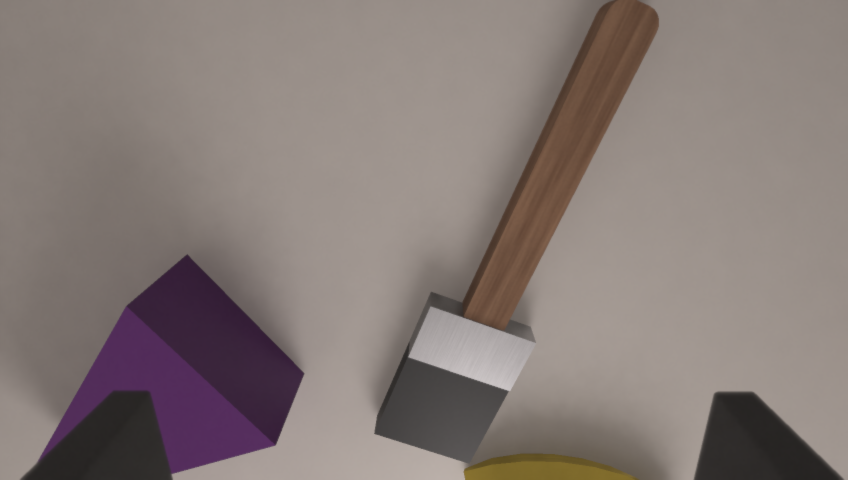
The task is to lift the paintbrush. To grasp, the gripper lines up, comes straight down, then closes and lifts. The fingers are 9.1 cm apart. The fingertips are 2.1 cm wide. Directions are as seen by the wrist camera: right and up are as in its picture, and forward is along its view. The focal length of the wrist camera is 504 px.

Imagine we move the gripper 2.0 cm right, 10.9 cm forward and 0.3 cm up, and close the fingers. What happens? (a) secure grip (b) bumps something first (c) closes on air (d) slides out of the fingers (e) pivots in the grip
c

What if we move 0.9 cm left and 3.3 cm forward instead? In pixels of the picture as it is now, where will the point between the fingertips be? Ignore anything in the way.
(388, 384)

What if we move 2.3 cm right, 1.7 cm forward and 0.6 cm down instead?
(542, 439)

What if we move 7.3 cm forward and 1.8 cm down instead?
(426, 406)
